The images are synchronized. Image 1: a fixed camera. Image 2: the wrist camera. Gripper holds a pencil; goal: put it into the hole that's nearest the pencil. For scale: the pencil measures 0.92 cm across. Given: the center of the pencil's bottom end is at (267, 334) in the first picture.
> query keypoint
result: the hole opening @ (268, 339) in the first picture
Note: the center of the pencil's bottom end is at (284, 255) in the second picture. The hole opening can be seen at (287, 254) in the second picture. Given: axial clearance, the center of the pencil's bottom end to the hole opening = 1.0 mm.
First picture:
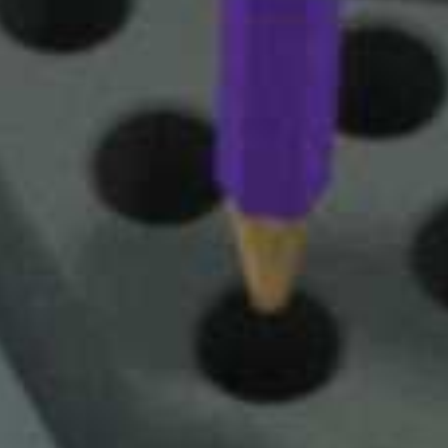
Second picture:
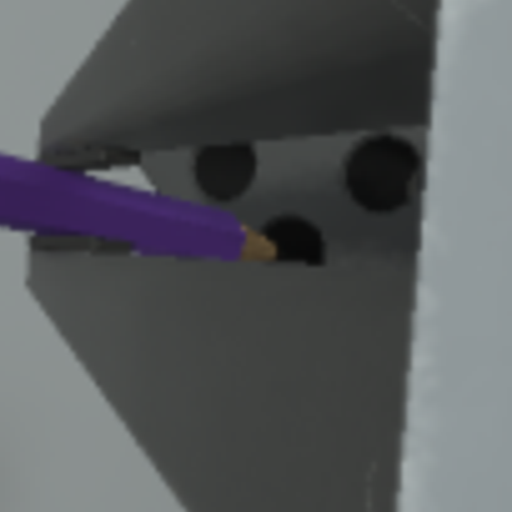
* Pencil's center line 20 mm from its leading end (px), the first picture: (274, 179)
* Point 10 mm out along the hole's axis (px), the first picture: (269, 268)
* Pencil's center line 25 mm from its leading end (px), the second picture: (203, 236)
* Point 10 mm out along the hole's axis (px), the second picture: (256, 250)
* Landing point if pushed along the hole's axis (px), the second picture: (287, 255)
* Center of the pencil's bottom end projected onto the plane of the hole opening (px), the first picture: (267, 341)
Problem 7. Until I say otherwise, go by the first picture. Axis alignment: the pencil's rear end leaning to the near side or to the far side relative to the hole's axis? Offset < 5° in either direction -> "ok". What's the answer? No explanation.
ok
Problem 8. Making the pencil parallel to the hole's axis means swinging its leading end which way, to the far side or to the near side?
Far side
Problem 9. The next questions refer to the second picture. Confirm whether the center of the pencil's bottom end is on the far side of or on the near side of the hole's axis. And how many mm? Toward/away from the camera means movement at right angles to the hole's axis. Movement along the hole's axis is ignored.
0 mm
